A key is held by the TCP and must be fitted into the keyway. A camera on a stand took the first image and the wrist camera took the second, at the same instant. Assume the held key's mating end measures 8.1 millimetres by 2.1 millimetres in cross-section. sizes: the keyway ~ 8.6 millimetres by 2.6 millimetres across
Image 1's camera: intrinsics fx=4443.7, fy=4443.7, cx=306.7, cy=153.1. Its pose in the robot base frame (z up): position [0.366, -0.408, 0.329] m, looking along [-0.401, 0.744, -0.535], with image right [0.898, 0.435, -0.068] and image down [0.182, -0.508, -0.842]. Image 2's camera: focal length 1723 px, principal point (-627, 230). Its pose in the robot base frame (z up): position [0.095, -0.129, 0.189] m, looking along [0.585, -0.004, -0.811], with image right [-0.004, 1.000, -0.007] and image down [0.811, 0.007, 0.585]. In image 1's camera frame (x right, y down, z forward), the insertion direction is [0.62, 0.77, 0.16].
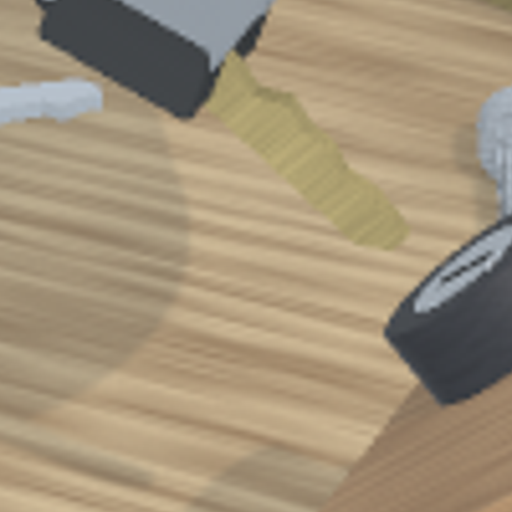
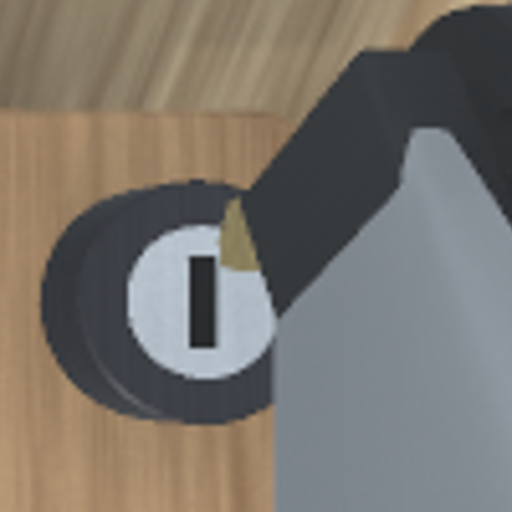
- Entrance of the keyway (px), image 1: (465, 268)
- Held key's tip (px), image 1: (401, 240)
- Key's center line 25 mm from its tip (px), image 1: (232, 83)
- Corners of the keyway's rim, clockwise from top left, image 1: (443, 277), (497, 247), (487, 260), (433, 290)
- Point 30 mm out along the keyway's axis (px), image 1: (290, 53)
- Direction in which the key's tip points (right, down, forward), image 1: [0.72, 0.67, 0.17]
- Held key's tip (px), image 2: (231, 253)
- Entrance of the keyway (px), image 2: (203, 302)
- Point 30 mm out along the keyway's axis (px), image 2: (393, 293)
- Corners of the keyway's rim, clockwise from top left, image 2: (187, 255), (216, 255), (218, 348), (189, 348)
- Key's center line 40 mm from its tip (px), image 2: (467, 163)
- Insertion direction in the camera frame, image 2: [0.00, 0.06, 1.00]
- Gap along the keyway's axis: 6 mm
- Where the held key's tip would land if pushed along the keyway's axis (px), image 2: (198, 256)
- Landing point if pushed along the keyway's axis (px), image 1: (437, 285)
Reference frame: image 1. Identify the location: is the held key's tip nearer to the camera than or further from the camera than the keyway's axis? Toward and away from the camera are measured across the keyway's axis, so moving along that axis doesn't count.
Further
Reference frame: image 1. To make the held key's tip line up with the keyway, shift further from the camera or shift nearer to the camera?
Nearer
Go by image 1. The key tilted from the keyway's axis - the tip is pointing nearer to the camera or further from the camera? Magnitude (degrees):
Further, 1°
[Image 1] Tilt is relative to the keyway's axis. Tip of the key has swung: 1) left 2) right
2
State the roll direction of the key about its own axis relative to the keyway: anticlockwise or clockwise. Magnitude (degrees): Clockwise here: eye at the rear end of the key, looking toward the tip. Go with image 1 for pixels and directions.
Anticlockwise, 1°
